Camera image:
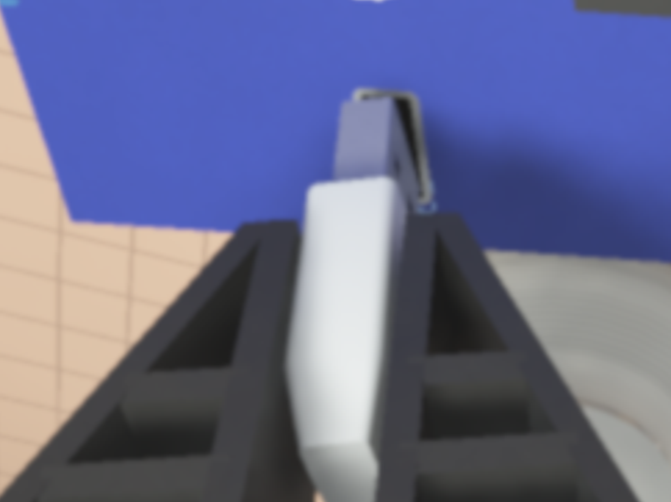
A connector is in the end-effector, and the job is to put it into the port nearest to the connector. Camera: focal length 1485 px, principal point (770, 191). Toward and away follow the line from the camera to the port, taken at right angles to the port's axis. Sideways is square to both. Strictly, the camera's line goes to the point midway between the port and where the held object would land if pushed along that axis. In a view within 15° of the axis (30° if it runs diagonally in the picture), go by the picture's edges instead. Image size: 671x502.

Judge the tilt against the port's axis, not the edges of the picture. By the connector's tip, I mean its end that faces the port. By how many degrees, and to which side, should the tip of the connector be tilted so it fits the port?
11° to the right
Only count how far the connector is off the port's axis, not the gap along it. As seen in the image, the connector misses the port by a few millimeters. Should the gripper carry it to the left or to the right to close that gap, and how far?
To the right, 1.0 mm
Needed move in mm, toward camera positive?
-2.4 mm
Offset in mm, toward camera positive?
2.4 mm
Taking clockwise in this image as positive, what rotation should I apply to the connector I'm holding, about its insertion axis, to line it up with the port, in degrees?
+5°
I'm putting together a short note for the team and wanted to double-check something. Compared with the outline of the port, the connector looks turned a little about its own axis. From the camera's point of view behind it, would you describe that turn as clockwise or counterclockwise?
Counterclockwise
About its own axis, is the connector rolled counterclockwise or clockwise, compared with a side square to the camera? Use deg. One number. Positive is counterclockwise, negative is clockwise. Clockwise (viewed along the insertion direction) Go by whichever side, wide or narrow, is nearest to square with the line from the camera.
16
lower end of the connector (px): (382, 145)
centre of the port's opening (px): (393, 147)
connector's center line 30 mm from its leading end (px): (357, 412)
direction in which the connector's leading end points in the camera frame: [-0.12, -0.71, 0.69]
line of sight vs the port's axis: 42 deg
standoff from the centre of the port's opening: 3.0 mm
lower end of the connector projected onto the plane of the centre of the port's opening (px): (390, 125)
